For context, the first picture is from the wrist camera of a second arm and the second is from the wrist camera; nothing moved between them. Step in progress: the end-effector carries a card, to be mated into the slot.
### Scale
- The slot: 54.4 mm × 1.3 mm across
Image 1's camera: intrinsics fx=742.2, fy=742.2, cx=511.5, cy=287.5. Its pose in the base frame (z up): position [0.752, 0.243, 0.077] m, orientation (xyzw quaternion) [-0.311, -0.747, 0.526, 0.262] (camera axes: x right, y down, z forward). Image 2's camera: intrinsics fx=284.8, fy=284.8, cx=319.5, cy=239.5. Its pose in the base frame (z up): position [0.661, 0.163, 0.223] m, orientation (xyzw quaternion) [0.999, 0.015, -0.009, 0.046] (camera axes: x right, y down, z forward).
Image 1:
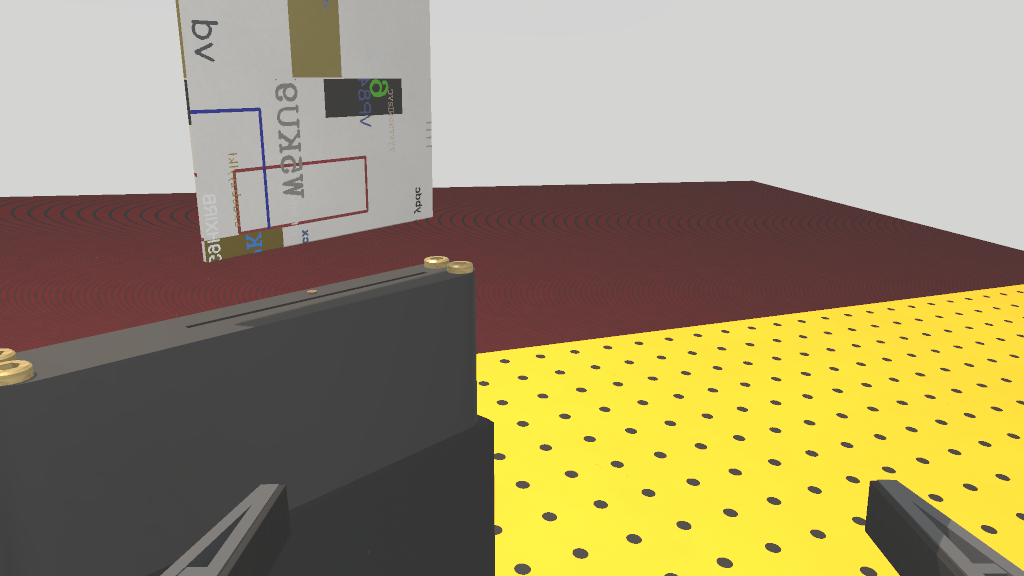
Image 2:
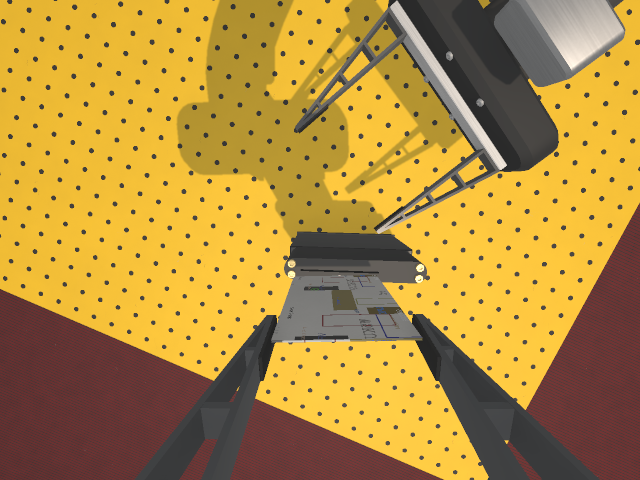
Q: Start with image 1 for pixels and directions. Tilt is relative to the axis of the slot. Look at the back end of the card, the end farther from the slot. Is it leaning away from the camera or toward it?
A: Toward it
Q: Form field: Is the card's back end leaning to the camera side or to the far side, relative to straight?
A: The back end leans 2° to the camera side.
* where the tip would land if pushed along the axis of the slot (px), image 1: (337,292)
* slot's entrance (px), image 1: (322,296)
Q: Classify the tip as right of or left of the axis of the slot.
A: right
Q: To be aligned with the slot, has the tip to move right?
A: no
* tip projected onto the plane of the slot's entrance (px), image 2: (334,271)
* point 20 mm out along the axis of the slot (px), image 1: (315,195)
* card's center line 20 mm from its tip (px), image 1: (328,133)
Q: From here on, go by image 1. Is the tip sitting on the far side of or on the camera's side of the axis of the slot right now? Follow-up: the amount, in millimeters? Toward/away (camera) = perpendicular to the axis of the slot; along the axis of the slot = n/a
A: 2.1 mm to the far side
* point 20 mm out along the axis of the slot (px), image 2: (341,280)
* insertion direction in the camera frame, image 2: [0.02, -0.18, 0.98]
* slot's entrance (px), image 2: (339,271)
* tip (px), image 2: (335,276)
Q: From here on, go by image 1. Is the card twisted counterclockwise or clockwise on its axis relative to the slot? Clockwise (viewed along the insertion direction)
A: counterclockwise
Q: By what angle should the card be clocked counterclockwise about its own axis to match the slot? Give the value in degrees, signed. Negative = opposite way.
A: -3
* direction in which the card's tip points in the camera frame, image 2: [0.00, -0.14, 0.99]
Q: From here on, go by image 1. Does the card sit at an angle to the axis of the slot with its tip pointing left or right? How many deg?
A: 0 degrees
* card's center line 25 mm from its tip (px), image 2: (337,288)
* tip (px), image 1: (333,236)
